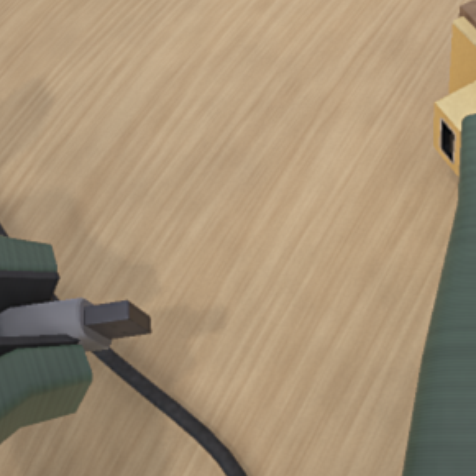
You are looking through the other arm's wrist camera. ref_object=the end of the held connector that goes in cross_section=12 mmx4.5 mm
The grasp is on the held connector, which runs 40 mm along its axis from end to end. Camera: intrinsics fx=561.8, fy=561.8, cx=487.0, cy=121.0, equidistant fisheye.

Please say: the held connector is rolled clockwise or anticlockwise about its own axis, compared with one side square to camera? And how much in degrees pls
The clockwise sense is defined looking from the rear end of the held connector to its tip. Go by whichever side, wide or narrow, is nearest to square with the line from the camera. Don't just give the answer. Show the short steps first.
Across its tip, its midline runs from (139,307) to (140,326)
Square to the camera, that would run from (138,307) to (142,327)
So it's rolled about 21° anticlockwise
Answer: 21° anticlockwise
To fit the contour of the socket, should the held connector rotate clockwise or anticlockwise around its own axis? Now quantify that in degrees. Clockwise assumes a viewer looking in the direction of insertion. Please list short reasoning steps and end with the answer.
Across its tip, its midline runs from (139,307) to (140,326)
Matched to the socket, that would run from (139,307) to (140,326)
So it's rolled about 0°
Answer: 0°
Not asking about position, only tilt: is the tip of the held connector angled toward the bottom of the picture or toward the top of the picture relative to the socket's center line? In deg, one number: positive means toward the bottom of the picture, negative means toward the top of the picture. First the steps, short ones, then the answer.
Tip at (140,317)
30 mm back along its center line: (36,331)
If it were straight, that would be at (43,373)
The difference has a component of 39.9 px toward the top of the picture
At about 4.36 px/mm, that's 39.9 / 4.36 = 9.2 mm
Its rear end leans asin(9.2 / 30) = 18° that way, so its tip points toward the bottom of the picture
Answer: 18
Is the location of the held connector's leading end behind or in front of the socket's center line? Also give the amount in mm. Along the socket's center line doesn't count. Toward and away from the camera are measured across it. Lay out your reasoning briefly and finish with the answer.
Tip at (140,317), socket at (447,141)
Gap along the axis ≈ 84.1 mm
Pushed straight in, it lands at (445,140)
Its miss has a component of 1.5 px away from the viewer
Scale that way ≈ 1.4 px/mm
Offset = 1.5 / 1.4 = 1.1 mm
Answer: 1.1 mm behind
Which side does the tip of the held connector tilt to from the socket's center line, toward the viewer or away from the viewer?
Toward
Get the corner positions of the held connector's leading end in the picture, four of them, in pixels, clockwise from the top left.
(127,299), (150,315), (152,333), (128,318)
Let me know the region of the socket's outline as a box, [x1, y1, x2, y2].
[440, 118, 454, 162]
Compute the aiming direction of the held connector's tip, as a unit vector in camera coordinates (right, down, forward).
[0.95, -0.20, 0.25]
